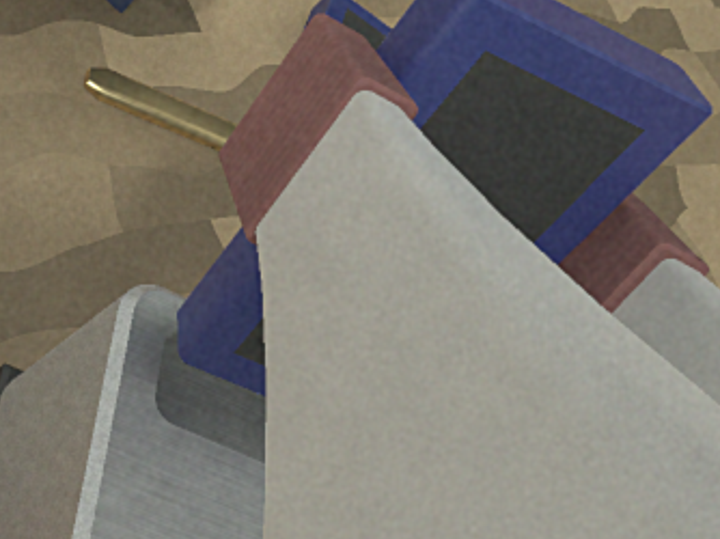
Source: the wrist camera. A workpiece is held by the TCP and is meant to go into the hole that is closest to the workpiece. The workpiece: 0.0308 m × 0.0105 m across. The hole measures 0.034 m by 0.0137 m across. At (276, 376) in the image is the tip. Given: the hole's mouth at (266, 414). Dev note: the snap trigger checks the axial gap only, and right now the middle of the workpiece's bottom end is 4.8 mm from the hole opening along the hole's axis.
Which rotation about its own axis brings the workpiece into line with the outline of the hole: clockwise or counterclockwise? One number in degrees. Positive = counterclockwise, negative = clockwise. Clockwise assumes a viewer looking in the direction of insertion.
1
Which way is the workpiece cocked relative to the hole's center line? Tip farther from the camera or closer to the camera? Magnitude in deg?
Closer, 11°
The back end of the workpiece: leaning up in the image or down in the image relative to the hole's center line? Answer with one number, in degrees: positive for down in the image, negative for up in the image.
-16
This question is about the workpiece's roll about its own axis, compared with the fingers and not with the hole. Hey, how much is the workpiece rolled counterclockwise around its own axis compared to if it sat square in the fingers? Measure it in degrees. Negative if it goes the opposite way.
-1
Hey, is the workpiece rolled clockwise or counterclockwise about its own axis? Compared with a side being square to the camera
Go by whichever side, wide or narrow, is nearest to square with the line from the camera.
Counterclockwise
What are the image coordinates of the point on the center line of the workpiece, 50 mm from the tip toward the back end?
(528, 91)
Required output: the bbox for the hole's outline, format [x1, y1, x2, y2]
[151, 323, 369, 506]
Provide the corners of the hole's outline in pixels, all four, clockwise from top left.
(167, 323), (369, 414), (365, 506), (151, 415)
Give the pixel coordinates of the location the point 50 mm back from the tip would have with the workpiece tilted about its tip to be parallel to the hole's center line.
(580, 213)
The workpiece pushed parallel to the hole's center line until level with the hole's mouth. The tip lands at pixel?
(256, 387)
